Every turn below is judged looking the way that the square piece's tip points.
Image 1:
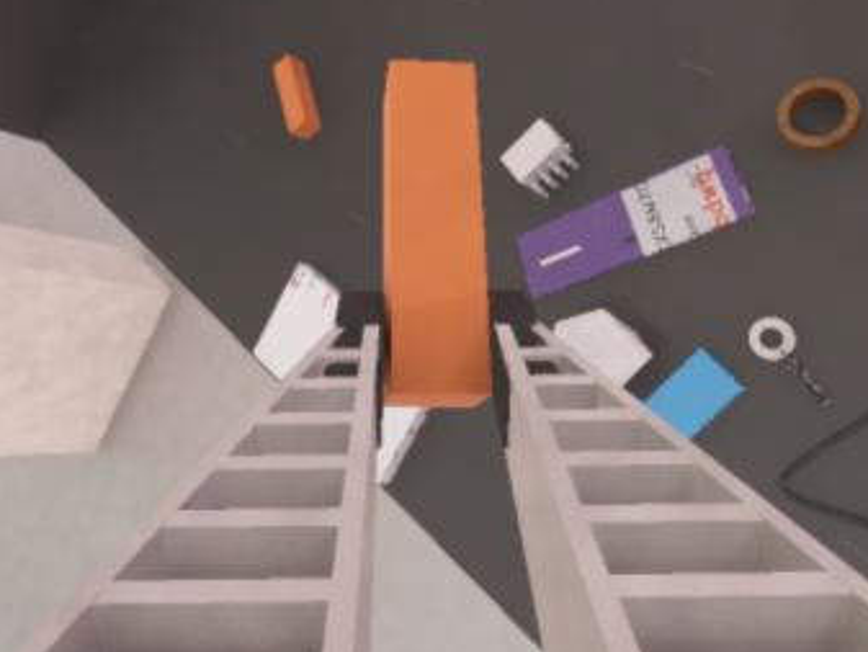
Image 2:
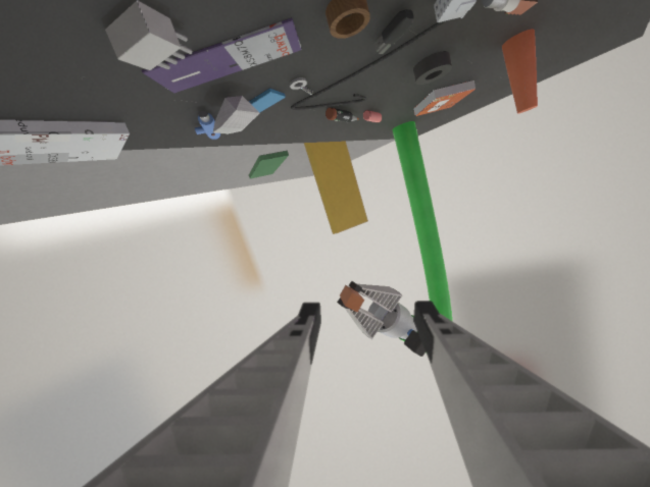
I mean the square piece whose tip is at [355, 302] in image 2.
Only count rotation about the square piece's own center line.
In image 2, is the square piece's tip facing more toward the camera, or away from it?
toward
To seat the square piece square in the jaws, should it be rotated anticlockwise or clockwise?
anticlockwise
